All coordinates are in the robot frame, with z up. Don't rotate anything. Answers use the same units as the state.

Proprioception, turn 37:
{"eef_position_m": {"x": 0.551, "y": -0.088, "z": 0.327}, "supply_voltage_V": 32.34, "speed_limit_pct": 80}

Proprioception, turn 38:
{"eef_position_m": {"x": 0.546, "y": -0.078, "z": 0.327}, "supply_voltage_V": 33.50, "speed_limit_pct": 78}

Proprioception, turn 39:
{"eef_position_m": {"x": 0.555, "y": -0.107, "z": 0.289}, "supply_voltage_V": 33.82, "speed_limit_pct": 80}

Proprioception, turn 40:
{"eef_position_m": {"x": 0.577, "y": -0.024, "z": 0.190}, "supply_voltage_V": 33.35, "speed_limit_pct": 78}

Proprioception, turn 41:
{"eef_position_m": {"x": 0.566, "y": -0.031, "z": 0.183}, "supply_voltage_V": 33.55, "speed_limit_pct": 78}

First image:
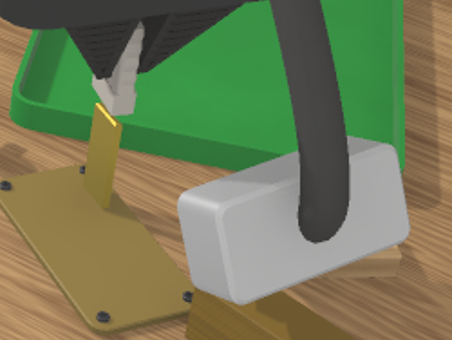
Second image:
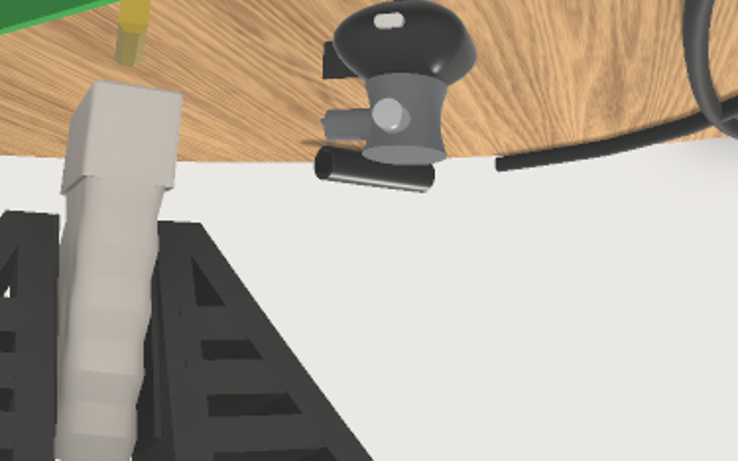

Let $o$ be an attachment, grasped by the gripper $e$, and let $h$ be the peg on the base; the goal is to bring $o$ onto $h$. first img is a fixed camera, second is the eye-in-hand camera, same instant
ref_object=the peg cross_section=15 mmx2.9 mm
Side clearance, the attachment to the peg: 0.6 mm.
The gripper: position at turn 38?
{"x": 0.546, "y": -0.078, "z": 0.327}

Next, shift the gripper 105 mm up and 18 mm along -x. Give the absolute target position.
{"x": 0.548, "y": -0.031, "z": 0.288}

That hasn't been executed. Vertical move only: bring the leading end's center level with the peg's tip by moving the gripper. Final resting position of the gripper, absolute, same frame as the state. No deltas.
{"x": 0.566, "y": -0.031, "z": 0.177}
